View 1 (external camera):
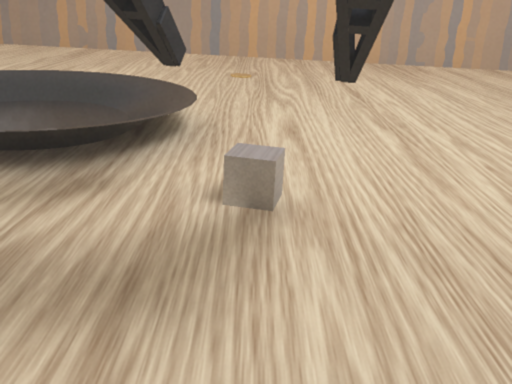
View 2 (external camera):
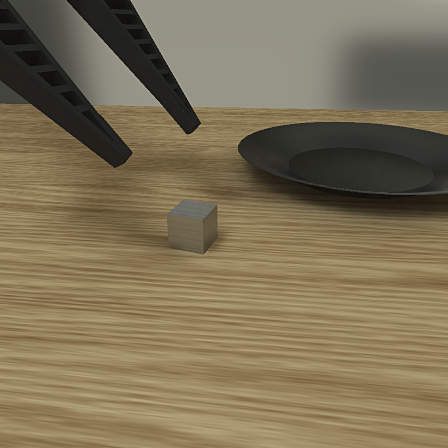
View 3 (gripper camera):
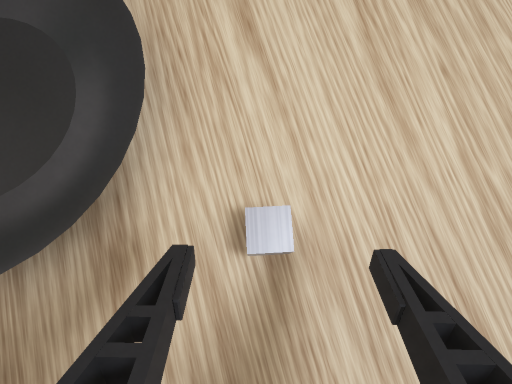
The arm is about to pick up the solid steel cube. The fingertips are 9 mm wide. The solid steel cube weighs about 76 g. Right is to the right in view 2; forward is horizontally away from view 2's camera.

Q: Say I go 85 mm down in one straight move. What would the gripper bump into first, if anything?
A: The table
